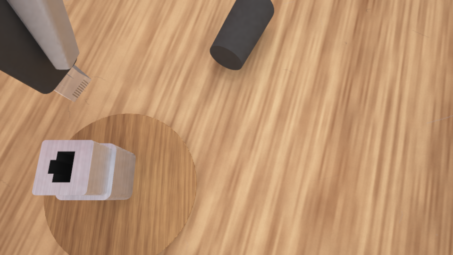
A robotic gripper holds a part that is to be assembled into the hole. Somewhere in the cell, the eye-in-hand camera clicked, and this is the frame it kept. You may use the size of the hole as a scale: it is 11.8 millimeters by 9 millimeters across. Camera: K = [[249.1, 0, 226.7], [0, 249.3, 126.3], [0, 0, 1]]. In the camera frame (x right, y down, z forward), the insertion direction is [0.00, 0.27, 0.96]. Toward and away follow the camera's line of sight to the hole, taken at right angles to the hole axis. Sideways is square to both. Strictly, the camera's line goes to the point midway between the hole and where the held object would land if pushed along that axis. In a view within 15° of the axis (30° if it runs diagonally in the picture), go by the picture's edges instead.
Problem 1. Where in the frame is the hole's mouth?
[63, 166]
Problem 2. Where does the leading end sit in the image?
[77, 87]
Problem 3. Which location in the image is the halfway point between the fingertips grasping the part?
[36, 62]
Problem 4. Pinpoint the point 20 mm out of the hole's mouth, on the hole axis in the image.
[22, 159]
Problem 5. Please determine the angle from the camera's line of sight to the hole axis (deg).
34°
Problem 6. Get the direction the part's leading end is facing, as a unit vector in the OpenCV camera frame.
[0.00, 0.27, 0.96]
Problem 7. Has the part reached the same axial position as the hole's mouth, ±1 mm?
Yes
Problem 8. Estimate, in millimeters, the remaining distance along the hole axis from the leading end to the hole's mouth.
0 mm
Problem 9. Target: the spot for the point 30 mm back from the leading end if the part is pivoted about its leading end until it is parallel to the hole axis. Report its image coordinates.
[19, 45]
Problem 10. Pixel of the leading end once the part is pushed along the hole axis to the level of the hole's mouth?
[77, 87]
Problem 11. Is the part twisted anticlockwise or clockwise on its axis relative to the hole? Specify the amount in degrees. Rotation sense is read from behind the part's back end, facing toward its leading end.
Clockwise, 28°
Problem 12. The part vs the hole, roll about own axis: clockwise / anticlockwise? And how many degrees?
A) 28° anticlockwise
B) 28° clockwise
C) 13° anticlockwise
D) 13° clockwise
B
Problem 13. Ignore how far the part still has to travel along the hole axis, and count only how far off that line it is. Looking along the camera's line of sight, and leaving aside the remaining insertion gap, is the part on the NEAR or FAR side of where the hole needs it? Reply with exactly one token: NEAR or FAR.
FAR
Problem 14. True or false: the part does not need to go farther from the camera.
True
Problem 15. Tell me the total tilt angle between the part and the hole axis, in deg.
0°
